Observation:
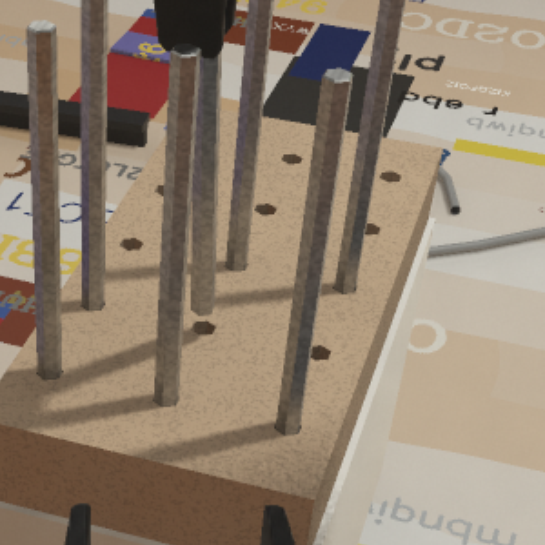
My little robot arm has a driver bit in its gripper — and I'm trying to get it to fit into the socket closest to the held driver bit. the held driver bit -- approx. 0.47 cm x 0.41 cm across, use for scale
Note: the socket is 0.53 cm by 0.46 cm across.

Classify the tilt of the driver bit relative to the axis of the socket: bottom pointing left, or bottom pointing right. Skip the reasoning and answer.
Right
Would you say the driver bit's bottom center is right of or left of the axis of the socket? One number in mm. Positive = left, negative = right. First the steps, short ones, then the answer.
Bottom at [202, 308], socket at [203, 328]
Gap along the axis ≈ 5.8 mm
Pushed straight in, it lands at [200, 333]
Its miss has a component of 2.0 px left
Scale that way ≈ 5.1 px/mm
Offset = 2.0 / 5.1 = 0.4 mm
Answer: 0.4
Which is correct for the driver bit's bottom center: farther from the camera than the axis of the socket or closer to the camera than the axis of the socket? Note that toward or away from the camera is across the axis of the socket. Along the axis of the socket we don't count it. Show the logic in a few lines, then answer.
Bottom at [202, 308], socket at [203, 328]
Gap along the axis ≈ 5.8 mm
Pushed straight in, it lands at [200, 333]
Its miss has a component of 5.7 px closer to the camera
Scale that way ≈ 2.99 px/mm
Offset = 5.7 / 2.99 = 1.9 mm
Answer: Closer
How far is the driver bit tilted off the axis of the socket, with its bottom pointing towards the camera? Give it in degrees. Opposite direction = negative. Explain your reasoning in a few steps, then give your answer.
If it were straight, the driver bit would be seen about 56° from end-on
It's seen about 44° from end-on
Its upper end leans 56 - 44 = 12° closer to the camera, so its bottom points farther from the camera
Answer: -12
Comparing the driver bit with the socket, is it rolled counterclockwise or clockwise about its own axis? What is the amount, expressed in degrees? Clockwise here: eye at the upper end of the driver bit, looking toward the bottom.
Unclear from this view: somewhere between 12° clockwise and 19° counterclockwise. I'd look again from closer, or from another side.
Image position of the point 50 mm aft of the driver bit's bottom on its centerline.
[206, 87]
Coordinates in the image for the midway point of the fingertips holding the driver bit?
[196, 40]
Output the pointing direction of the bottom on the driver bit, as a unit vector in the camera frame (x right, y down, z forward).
[0.05, 0.55, 0.84]
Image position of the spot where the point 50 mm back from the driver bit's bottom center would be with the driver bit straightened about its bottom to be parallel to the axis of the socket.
[222, 55]
